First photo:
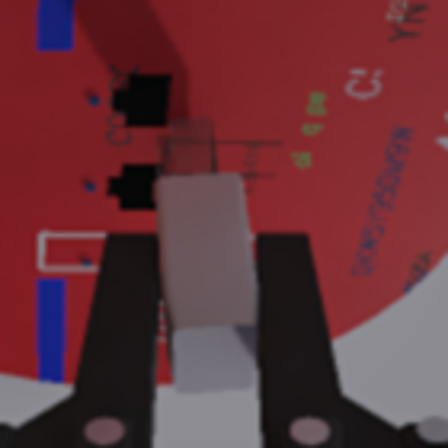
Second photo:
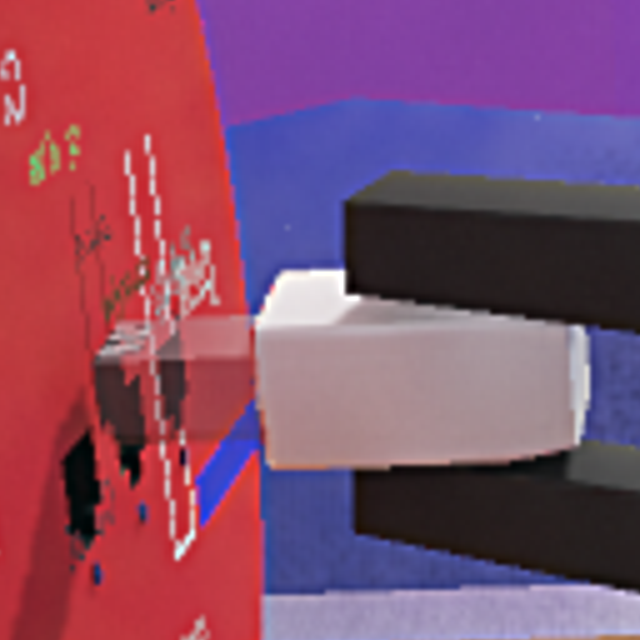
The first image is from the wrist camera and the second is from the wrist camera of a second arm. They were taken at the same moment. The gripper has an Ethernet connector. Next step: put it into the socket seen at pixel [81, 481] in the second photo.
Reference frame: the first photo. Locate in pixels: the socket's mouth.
(147, 101)
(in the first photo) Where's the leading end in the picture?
(190, 142)
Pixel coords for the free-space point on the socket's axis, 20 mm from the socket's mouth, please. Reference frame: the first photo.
(153, 195)
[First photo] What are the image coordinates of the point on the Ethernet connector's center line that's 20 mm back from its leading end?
(201, 237)
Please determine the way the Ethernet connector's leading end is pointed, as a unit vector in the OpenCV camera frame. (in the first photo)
[-0.09, -0.74, 0.67]
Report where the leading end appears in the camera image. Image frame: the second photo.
(109, 377)
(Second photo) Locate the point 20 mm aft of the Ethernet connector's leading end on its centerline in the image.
(328, 368)
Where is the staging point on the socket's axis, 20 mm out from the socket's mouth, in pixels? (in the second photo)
(303, 475)
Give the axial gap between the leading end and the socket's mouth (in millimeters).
1.8 mm
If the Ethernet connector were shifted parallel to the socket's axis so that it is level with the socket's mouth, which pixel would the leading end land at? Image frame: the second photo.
(89, 378)
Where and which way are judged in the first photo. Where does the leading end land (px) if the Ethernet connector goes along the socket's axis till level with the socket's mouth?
(190, 134)
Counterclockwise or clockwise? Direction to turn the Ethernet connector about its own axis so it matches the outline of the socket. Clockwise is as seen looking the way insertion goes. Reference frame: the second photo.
Clockwise
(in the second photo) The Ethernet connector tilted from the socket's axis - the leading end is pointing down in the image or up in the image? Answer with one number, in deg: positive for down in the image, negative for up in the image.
1
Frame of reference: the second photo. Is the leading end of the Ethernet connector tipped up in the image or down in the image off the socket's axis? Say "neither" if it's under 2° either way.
neither
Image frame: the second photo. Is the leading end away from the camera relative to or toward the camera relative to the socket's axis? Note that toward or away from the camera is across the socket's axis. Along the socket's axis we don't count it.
Away
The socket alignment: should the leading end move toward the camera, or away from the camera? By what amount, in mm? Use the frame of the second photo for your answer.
Toward, 5.4 mm
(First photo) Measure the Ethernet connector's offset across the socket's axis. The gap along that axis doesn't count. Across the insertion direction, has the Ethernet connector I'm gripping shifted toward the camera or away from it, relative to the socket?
It has shifted away from the camera.
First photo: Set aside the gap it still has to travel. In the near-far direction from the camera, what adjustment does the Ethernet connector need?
Move it nearer the camera.
